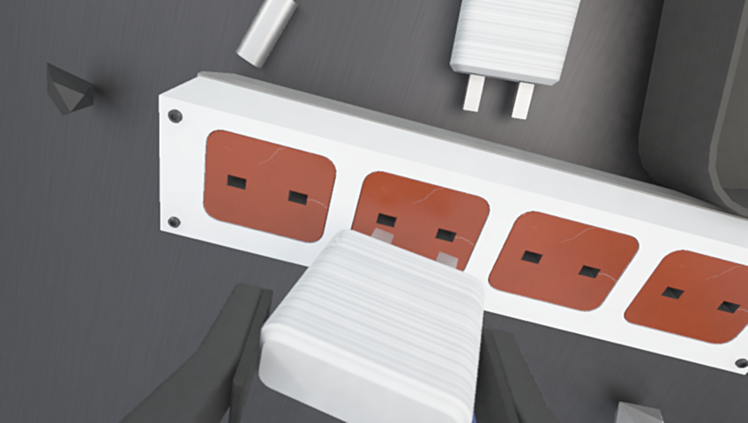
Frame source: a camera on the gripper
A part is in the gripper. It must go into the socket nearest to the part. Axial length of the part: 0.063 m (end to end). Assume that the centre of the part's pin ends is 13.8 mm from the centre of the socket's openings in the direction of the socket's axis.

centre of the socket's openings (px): (416, 227)
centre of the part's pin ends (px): (415, 247)
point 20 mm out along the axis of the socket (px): (416, 260)
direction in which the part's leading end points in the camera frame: [0.28, -0.42, 0.86]
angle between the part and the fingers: 17°
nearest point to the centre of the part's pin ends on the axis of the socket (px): (416, 249)
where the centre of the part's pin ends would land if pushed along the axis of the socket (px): (415, 225)

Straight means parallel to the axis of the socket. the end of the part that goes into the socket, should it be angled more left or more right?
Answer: left

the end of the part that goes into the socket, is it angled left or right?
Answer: right

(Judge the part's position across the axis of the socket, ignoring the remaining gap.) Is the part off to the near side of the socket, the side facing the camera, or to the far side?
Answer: near

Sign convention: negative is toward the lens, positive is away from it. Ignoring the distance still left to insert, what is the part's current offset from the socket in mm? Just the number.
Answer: -0.9

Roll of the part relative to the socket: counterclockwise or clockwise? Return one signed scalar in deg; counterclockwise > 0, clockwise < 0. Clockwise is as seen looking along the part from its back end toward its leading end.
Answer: 0

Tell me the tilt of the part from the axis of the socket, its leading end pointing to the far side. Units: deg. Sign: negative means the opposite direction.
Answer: 3

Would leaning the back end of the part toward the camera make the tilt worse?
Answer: Yes

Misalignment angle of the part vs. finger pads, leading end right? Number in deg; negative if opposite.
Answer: 17

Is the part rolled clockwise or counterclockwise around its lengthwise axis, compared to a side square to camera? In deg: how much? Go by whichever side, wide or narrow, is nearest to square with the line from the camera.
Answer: 2° counterclockwise
